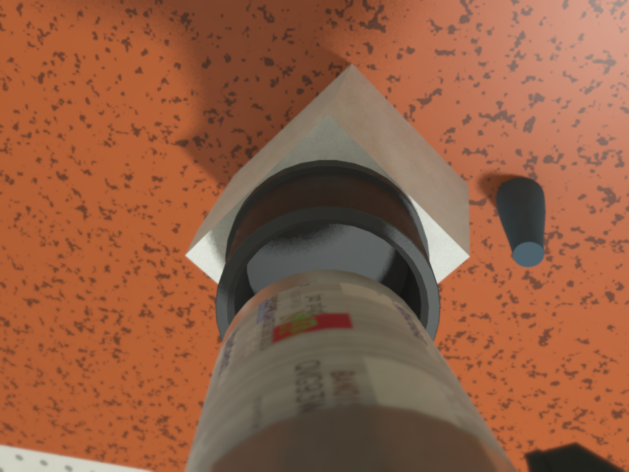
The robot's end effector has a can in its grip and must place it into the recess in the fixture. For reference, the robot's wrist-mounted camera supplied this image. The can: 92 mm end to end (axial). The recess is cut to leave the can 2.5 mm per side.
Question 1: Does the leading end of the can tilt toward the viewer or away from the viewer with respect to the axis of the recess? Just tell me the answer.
Away
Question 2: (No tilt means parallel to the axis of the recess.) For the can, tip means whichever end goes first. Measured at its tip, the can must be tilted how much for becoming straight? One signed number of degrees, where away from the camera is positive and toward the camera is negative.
-11°
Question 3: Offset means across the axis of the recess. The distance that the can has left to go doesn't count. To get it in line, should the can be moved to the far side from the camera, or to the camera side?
To the far side from the camera, 5.4 mm.
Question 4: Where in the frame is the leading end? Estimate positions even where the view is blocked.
[324, 371]
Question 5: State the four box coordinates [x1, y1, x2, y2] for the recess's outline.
[234, 226, 421, 392]
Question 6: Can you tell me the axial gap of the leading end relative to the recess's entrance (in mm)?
39.2 mm
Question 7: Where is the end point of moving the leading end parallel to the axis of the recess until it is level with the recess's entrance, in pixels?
[324, 297]
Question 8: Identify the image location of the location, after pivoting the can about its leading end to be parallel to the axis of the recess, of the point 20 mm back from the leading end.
[324, 424]
